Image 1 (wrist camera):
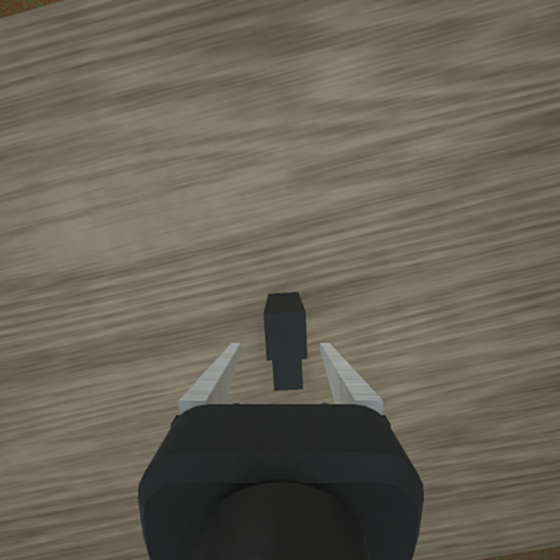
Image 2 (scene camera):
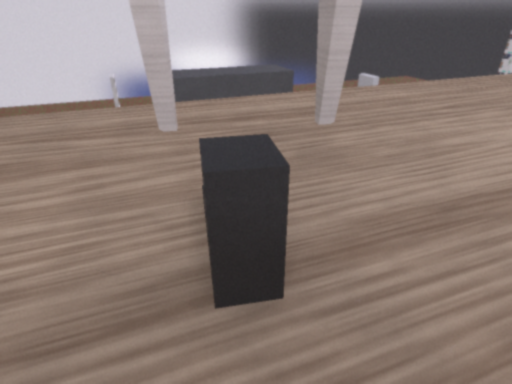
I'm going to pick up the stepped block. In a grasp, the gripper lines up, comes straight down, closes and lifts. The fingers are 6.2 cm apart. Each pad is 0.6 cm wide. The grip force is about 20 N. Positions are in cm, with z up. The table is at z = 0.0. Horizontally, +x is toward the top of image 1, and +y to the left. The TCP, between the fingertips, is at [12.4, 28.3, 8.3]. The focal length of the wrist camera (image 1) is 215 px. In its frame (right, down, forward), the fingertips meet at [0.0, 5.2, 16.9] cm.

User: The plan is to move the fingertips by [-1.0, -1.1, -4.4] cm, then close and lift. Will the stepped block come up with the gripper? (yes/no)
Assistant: yes

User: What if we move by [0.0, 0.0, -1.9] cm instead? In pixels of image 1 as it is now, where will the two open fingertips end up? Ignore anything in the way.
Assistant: [244, 335] and [315, 335]

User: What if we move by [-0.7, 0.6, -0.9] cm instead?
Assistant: [236, 349] and [310, 349]
